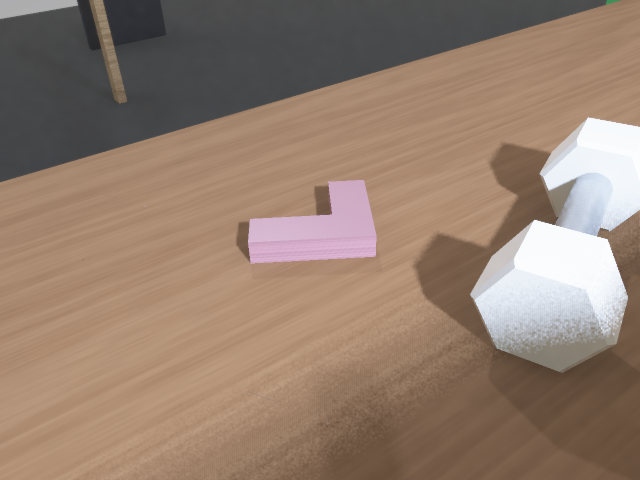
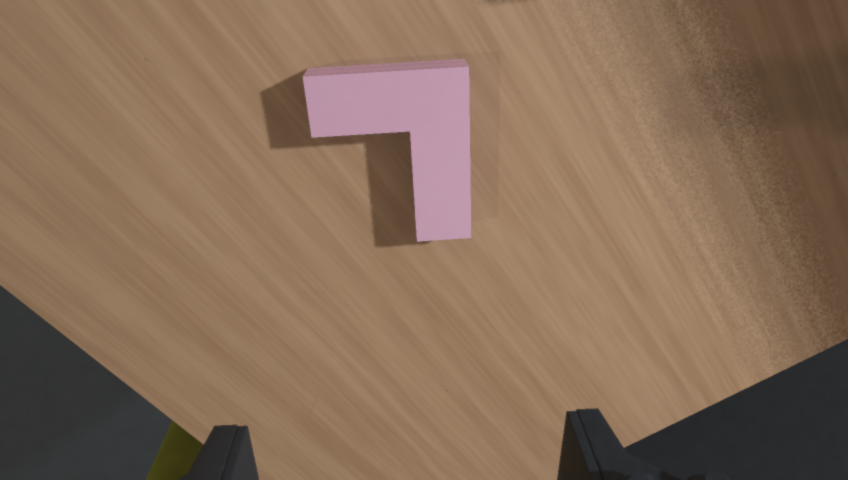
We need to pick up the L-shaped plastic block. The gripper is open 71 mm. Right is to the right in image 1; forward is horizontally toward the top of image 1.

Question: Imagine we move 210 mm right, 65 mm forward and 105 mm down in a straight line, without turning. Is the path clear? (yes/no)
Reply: yes
